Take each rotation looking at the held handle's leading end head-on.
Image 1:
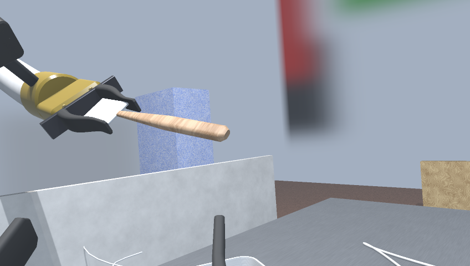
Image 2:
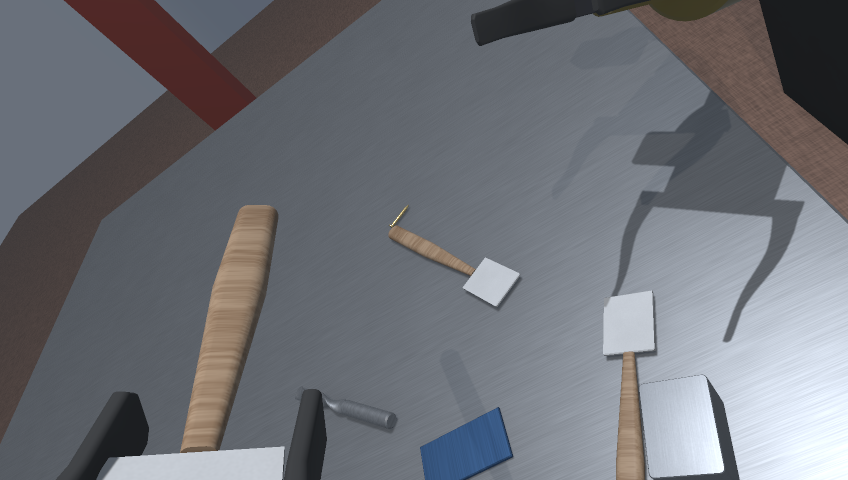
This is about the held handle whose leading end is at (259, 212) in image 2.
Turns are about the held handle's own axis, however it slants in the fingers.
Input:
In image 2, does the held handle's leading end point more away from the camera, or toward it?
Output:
Away

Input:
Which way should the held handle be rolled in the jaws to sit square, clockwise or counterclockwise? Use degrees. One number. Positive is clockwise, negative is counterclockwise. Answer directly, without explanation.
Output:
4.4

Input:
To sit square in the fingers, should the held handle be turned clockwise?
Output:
Yes
